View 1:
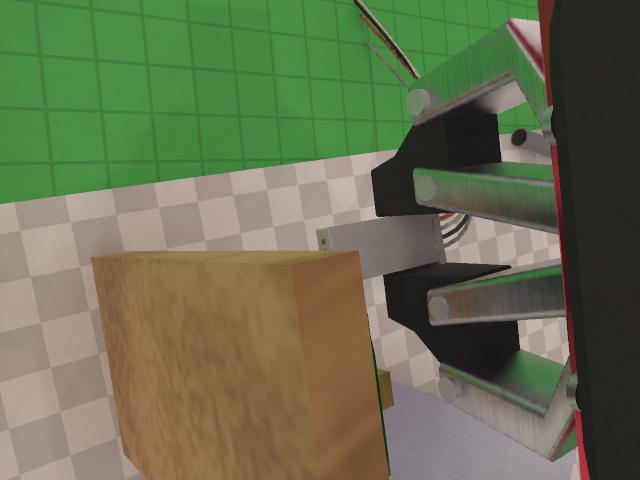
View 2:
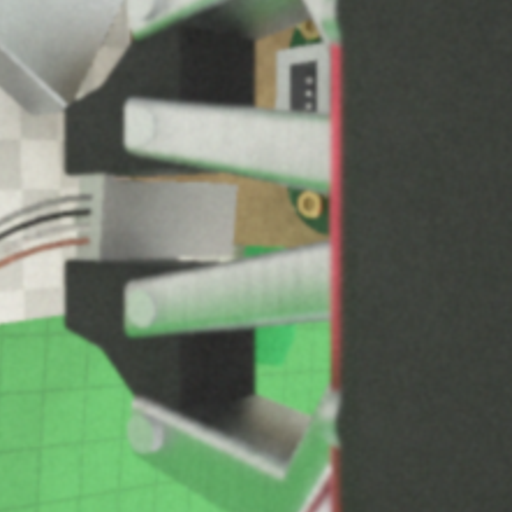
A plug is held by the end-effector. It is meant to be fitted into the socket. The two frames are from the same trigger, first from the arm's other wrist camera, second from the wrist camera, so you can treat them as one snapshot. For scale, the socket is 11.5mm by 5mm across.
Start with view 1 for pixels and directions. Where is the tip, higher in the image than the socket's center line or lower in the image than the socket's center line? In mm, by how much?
higher, 20 mm

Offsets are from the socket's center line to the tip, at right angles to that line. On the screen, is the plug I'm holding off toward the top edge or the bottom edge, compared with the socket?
top

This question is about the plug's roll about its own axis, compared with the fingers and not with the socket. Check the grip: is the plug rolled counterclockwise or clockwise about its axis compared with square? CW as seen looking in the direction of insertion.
clockwise

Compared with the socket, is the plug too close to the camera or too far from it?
Too far

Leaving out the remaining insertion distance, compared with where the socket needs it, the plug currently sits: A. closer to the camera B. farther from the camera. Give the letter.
B
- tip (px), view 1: (326, 257)
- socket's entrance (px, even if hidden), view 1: (321, 376)
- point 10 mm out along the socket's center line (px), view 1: (367, 360)
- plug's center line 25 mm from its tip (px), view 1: (422, 237)
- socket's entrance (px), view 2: (303, 99)
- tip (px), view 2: (224, 218)
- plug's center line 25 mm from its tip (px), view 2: (107, 219)
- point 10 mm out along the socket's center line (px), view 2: (262, 93)
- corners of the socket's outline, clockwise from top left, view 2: (289, 64), (317, 59), (316, 134), (288, 136)
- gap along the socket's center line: 9 mm
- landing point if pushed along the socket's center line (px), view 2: (261, 218)
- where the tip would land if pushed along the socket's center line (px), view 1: (284, 266)
